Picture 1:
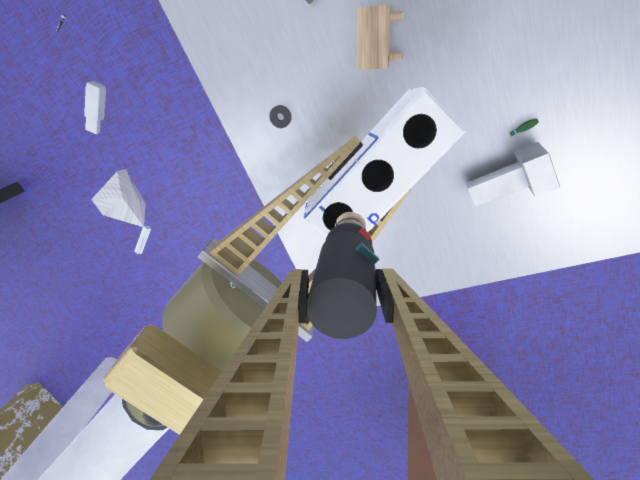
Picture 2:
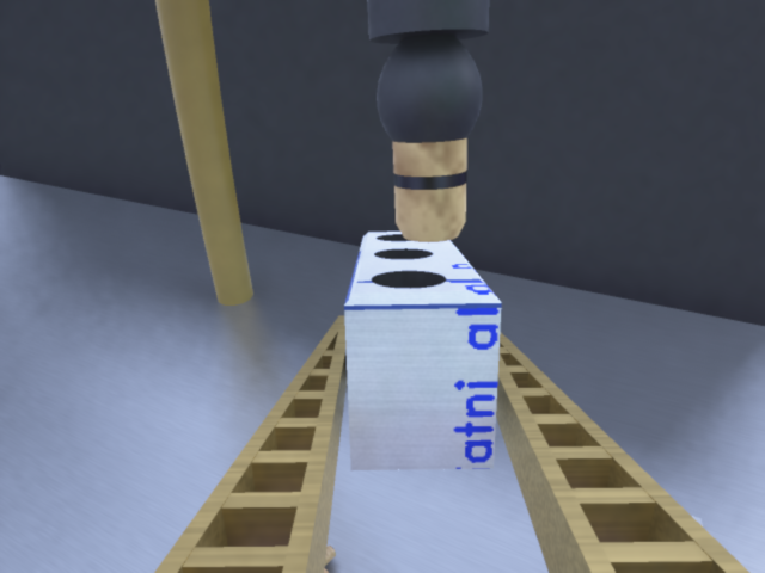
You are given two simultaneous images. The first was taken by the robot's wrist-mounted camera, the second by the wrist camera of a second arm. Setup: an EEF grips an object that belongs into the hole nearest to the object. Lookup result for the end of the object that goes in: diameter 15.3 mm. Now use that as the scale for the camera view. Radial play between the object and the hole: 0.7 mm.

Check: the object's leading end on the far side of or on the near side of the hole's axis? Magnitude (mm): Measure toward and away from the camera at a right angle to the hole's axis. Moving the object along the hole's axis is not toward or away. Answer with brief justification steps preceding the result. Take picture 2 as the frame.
Picture 2: tip at (430, 234), hole at (408, 278)
Picture 1: tip at (351, 224), hole at (338, 217)
Let g be the gap along the axis, d the offset away from picture 2's camera, and s the offset to the right in picture 2
s ≈ 4.9 mm
In picture 2 it looks 9.9 mm out along the axis: 0.97 g + 0.24 d - 0.01 s = 9.9
In picture 1 it looks 5.7 mm across the axis (right is positive): 0.82 d + 0.57 s = 5.7
Solving: g = 9.4 mm, d = 3.5 mm
=> 3.5 mm to the far side
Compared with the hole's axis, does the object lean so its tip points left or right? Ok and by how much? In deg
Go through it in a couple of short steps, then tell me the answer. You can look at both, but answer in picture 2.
Tip at (430, 234)
30 mm back along its center line: (428, 90)
If it were straight, that would be at (431, 91)
The difference has a component of 3.4 px left
At about 4.93 px/mm, that's 3.4 / 4.93 = 0.7 mm
Its rear end leans asin(0.7 / 30) = 1° that way, so its tip points right
=> 1° right
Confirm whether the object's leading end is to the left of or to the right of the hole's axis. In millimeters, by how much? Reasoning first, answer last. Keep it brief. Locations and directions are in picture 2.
Tip at (430, 234), hole at (408, 278)
Gap along the axis ≈ 9.3 mm
Pushed straight in, it lands at (430, 275)
Its miss has a component of 21.9 px right
Scale that way ≈ 4.45 px/mm
Offset = 21.9 / 4.45 = 4.9 mm
=> 4.9 mm right
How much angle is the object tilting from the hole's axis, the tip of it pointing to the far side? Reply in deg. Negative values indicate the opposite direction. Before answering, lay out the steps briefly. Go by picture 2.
If it were straight, the object would be seen about 81° from end-on
It's seen about 74° from end-on
Its rear end leans 81 - 74 = 7° to the near side, so its tip points to the far side
=> 7
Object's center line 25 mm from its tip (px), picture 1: (348, 243)
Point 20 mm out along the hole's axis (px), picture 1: (340, 228)
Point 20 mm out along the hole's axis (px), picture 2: (408, 187)
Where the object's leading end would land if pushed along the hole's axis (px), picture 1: (349, 219)
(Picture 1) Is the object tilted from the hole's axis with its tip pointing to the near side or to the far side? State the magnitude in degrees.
3° to the near side
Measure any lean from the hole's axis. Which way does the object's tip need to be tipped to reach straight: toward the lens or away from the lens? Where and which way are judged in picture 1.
Away from the lens, by 3°.
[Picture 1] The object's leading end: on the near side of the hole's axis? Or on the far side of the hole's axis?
Far side
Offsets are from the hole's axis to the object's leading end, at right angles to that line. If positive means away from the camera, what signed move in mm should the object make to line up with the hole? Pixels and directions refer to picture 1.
-2.3 mm
